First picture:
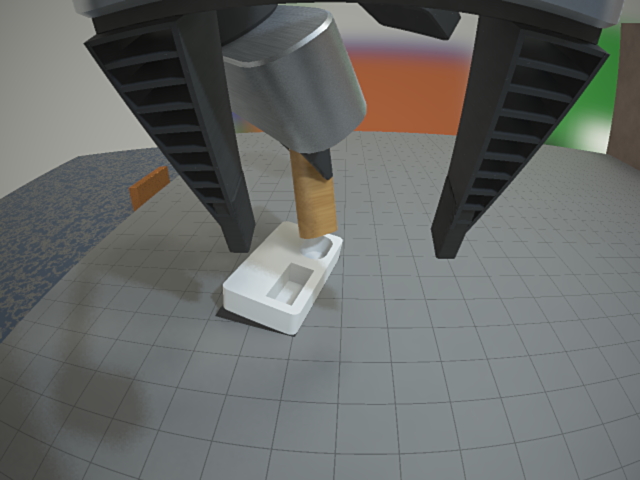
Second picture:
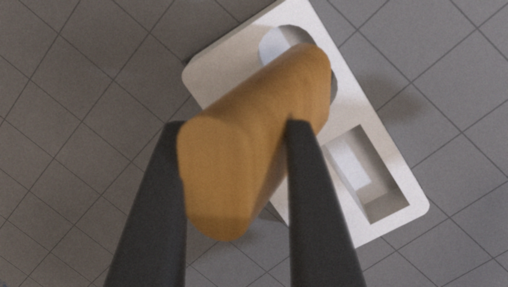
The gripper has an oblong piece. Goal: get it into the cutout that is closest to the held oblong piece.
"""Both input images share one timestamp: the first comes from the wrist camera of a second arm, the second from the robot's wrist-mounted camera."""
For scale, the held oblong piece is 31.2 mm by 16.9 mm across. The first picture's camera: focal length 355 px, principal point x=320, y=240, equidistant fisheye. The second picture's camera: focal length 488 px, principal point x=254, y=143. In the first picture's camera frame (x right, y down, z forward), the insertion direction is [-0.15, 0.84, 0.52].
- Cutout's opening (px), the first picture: x=316, y=246
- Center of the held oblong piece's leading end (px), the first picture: x=318, y=232
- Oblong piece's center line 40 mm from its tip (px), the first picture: x=313, y=179
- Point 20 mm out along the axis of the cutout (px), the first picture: x=320, y=223
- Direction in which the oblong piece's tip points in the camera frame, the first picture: [0.10, 0.95, 0.30]
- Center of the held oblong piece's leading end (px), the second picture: x=305, y=89
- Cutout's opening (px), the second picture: x=297, y=71
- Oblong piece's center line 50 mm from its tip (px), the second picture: x=244, y=151
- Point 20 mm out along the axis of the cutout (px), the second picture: x=299, y=87
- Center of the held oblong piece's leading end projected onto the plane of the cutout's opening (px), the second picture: x=303, y=77
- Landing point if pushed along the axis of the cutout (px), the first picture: x=315, y=248
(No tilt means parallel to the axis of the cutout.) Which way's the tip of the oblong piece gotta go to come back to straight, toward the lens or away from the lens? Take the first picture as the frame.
Away
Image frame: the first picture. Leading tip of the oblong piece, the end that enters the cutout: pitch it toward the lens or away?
Away
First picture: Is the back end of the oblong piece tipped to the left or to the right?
left
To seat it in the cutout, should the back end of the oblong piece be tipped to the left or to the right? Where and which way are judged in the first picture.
right
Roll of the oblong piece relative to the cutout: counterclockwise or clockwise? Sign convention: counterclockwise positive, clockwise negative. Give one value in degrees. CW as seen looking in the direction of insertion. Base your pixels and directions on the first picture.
-33
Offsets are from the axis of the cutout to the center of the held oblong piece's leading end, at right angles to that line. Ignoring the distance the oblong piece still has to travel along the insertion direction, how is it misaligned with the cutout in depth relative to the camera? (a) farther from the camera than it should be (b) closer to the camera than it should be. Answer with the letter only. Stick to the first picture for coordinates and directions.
b
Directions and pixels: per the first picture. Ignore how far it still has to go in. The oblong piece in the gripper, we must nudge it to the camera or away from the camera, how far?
Away from the camera, 3 mm.
